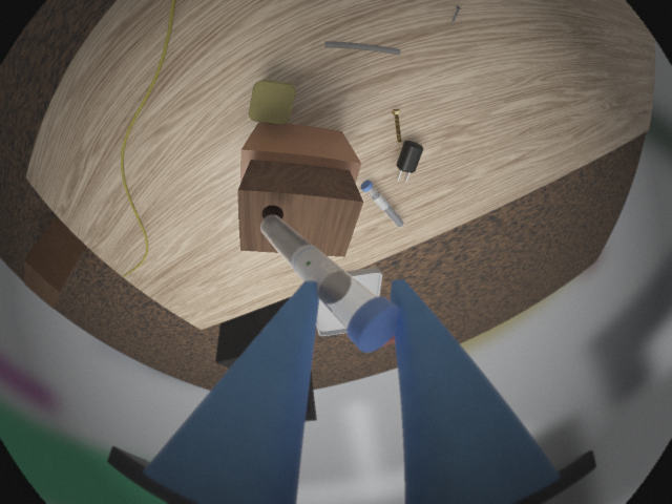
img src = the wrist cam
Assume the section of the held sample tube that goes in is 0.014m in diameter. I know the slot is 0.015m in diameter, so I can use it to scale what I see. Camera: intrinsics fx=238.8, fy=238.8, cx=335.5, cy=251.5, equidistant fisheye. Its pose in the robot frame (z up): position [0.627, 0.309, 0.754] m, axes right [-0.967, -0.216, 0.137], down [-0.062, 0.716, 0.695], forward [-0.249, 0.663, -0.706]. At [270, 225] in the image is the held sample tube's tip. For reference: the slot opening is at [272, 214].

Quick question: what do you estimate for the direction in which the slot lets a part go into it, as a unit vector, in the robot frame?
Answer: [0.00, 0.00, -1.00]
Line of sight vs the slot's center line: 35 degrees
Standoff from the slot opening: 18 mm
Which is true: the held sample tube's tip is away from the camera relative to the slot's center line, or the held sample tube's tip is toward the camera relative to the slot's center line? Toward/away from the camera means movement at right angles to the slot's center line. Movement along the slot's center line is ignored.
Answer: Toward
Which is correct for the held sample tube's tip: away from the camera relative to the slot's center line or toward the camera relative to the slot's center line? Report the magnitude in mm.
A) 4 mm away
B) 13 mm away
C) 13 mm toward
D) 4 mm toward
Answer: D
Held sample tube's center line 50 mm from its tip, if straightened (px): [265, 292]
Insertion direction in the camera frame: [-0.14, -0.70, 0.71]
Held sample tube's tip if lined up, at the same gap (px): [270, 230]
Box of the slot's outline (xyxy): [261, 205, 283, 223]
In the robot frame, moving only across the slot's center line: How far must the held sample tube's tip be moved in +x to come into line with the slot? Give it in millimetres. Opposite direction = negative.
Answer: 0
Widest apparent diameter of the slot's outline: 22 px
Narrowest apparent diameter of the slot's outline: 18 px
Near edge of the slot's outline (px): [273, 205]
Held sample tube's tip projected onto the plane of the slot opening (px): [272, 209]
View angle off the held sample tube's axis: 26 degrees
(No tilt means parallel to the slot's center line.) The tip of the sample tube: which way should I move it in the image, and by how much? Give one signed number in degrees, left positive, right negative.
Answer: -20°
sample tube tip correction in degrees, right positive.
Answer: 20
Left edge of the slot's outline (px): [261, 213]
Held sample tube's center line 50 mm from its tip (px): [306, 260]
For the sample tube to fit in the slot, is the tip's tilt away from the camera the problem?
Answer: Yes
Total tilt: 29 degrees
